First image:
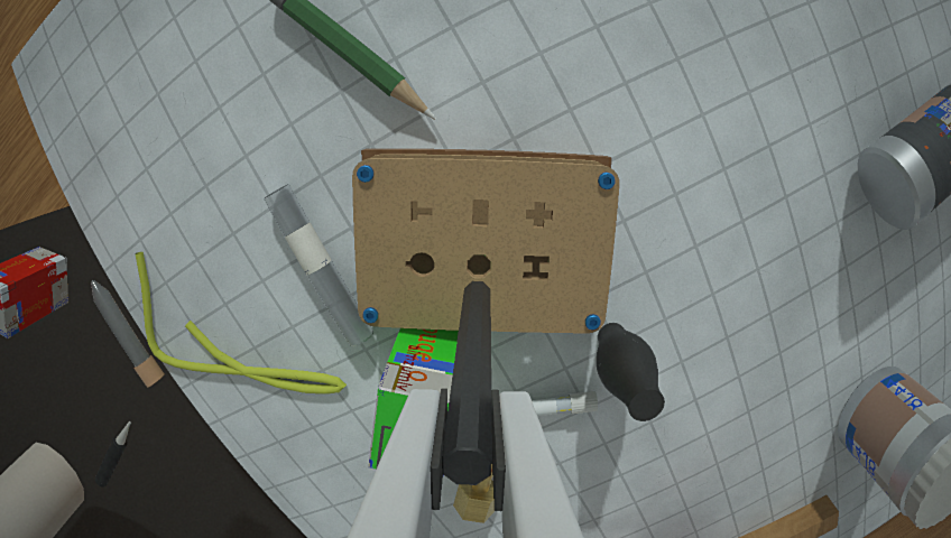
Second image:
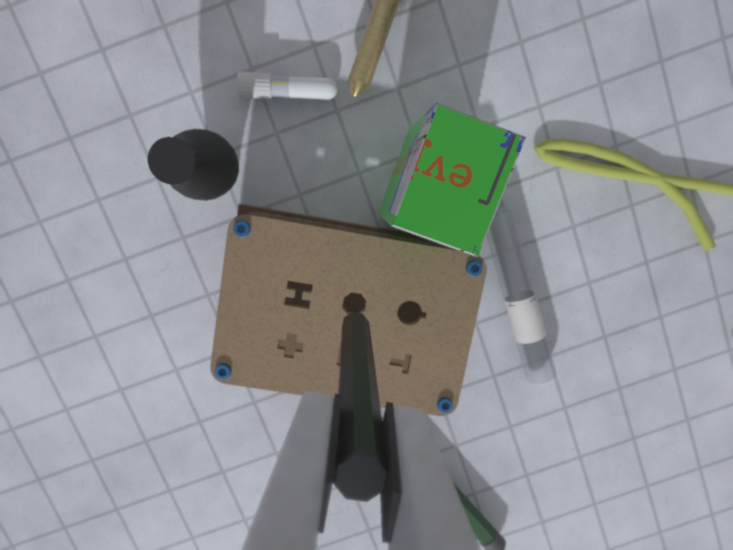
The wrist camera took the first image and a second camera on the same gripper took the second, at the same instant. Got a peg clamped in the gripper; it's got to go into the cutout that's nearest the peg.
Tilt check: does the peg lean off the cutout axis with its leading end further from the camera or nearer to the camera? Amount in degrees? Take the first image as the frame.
further, 1°
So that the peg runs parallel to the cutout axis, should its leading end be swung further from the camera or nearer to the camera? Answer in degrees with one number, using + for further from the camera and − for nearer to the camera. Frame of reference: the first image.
-1
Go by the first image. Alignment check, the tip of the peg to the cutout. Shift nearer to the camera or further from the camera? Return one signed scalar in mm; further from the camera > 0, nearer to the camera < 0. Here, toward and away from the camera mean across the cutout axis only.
0.1
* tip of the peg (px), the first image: (477, 293)
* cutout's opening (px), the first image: (479, 266)
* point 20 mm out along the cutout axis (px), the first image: (478, 283)
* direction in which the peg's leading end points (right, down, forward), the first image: [0.02, -0.30, 0.95]
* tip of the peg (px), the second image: (355, 324)
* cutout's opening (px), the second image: (354, 304)
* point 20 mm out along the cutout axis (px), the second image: (355, 317)
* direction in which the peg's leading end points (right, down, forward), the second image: [-0.03, -0.18, 0.98]
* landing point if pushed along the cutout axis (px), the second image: (354, 304)
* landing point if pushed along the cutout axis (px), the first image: (478, 266)
